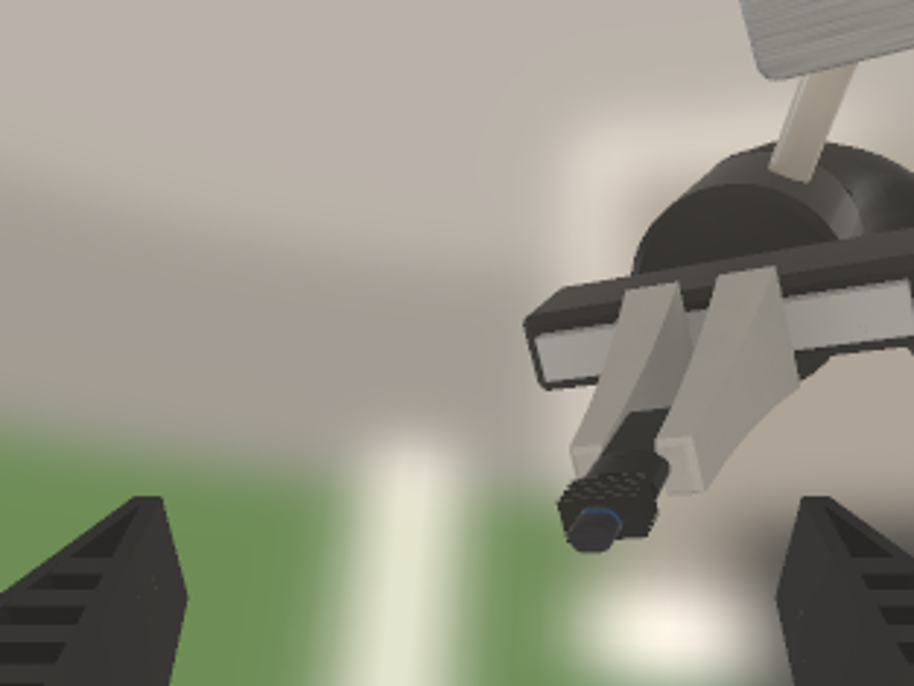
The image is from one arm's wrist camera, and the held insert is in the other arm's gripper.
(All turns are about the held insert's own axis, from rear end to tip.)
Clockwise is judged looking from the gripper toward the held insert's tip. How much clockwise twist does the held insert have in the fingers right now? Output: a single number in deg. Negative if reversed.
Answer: 1.0
